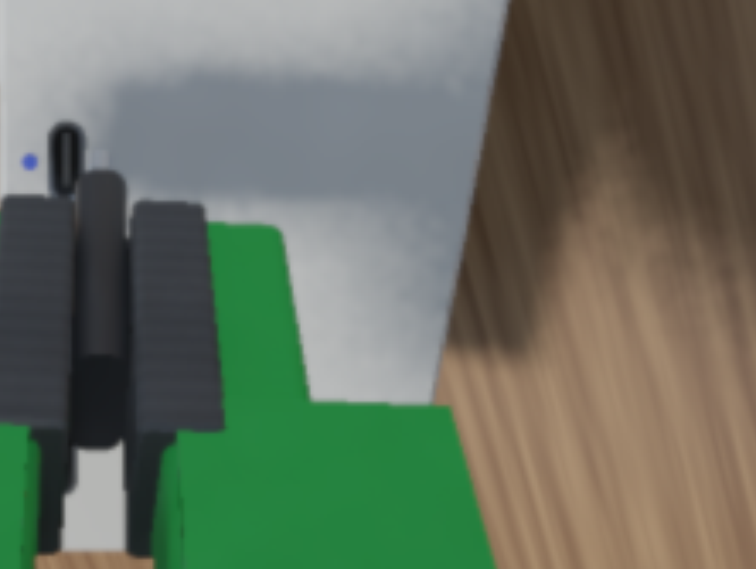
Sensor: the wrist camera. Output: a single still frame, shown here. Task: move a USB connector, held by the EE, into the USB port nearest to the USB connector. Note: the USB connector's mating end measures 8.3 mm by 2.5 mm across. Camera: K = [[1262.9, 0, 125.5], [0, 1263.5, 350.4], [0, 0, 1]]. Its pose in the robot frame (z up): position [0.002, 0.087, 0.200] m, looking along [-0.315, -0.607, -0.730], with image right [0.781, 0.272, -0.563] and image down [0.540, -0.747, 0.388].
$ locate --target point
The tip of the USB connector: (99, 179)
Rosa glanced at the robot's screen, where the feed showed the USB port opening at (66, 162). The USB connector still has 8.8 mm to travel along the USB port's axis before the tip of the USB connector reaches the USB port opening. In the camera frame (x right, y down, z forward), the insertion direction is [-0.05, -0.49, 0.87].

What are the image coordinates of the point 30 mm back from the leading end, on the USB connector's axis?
(98, 361)
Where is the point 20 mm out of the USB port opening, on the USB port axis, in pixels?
(68, 231)
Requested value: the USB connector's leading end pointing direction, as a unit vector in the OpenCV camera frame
[-0.01, -0.68, 0.74]
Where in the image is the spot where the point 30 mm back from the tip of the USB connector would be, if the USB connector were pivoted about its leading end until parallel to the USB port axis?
(110, 301)
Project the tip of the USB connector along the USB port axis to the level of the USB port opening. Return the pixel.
(97, 151)
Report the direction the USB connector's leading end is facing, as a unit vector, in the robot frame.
[-0.61, 0.06, -0.79]
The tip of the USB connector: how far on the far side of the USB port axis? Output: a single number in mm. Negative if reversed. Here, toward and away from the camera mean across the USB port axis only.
-1.2
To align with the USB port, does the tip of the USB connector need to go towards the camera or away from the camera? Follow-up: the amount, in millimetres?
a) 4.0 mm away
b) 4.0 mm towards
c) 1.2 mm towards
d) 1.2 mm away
d
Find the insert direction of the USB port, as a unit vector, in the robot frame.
[-0.58, -0.17, -0.80]
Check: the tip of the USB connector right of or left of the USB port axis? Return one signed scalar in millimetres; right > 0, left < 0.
3.7
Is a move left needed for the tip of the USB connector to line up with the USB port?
Yes
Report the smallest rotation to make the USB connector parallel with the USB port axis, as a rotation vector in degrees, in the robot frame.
[-11, -1, 8]
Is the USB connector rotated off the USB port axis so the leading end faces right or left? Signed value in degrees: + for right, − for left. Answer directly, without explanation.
3
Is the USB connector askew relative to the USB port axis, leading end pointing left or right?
Right
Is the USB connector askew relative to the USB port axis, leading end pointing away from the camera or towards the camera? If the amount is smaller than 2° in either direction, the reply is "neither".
Towards
